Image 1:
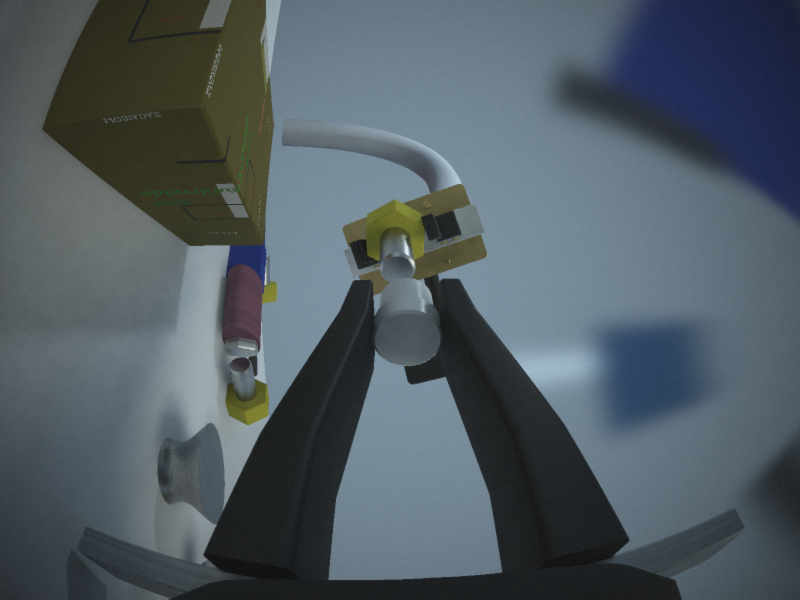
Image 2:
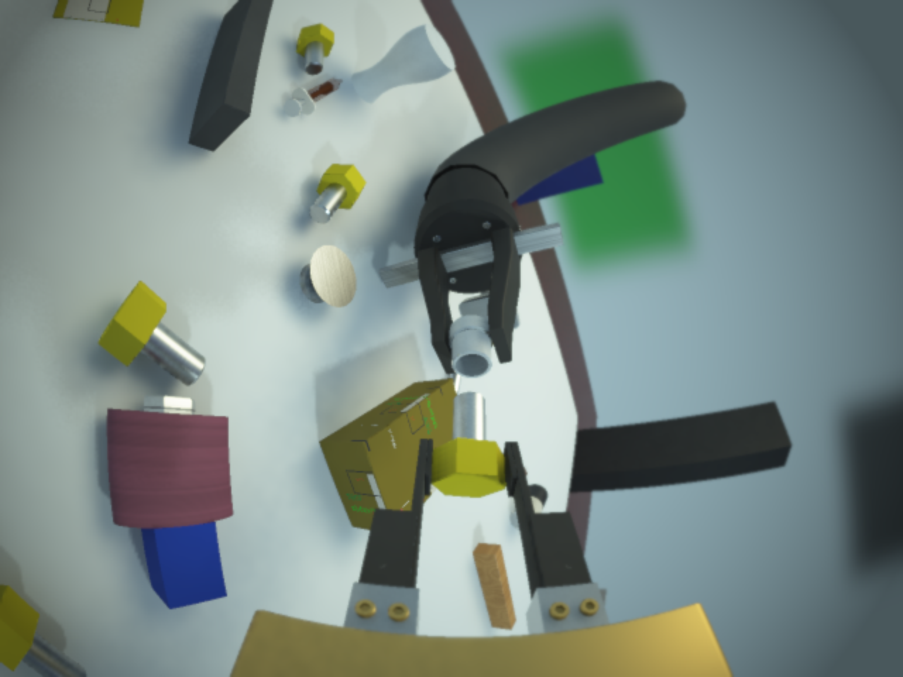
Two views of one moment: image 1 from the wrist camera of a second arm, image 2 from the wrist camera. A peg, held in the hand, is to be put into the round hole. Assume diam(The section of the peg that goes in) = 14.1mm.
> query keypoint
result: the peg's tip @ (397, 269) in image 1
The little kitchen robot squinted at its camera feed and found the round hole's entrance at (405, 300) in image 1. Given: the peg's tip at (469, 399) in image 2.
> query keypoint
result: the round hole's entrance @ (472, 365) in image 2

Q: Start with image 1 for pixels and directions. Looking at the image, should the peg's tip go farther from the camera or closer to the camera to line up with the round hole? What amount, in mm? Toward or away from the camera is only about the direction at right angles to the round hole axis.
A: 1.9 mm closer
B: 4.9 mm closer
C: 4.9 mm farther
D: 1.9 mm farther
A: C
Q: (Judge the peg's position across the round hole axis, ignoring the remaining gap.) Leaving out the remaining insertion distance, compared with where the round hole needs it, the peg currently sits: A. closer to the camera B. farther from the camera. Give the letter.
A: A
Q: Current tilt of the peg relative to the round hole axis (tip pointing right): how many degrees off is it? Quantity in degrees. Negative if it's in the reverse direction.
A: 2
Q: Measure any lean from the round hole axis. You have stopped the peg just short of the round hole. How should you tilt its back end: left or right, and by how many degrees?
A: Right, 2°
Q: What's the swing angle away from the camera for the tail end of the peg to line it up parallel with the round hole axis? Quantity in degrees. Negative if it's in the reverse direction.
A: 4
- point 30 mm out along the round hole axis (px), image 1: (404, 264)
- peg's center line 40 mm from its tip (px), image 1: (394, 228)
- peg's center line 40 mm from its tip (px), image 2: (468, 484)
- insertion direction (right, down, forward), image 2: [0.04, -0.69, 0.72]
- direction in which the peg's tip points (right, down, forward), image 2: [0.05, -0.74, 0.67]
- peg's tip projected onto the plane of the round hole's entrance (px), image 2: (469, 373)
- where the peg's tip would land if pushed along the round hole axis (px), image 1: (397, 288)
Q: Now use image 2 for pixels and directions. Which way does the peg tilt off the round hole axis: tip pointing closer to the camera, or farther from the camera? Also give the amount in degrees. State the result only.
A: closer, 4°
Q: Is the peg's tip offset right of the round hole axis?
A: no
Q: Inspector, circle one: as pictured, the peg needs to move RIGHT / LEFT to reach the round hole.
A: Right
